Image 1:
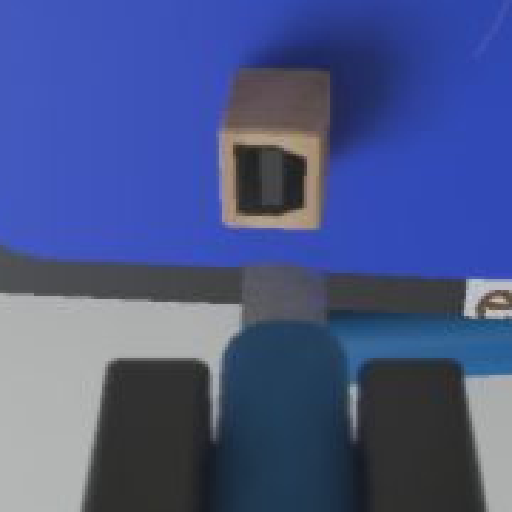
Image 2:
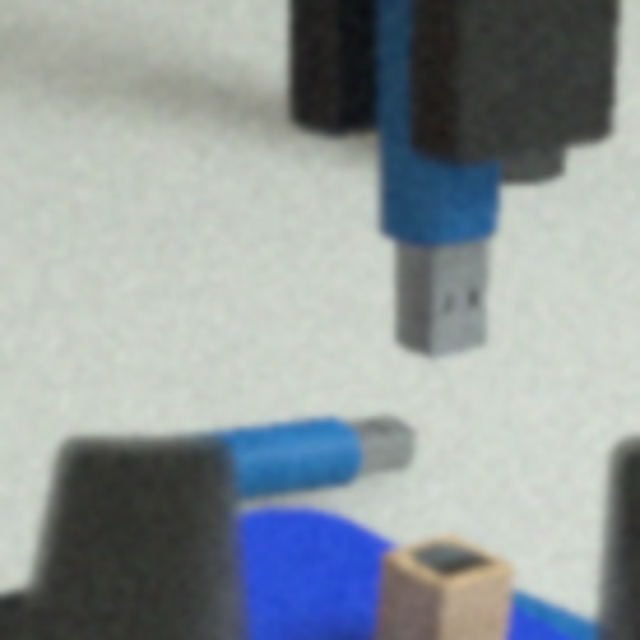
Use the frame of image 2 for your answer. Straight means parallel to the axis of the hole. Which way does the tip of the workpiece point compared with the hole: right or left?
Right
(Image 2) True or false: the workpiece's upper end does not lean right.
true
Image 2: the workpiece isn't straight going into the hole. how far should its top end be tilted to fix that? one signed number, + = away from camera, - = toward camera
-2°
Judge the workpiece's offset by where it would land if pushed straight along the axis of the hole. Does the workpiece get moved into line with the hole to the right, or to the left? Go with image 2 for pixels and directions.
right
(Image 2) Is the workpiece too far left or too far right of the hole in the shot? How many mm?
Left, 4 mm
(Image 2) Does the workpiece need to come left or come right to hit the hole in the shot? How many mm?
Right, 4 mm
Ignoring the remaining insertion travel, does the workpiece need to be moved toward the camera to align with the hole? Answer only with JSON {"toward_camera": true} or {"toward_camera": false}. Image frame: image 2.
{"toward_camera": true}
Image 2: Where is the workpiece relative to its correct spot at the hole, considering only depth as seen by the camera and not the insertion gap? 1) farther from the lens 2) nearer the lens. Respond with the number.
1
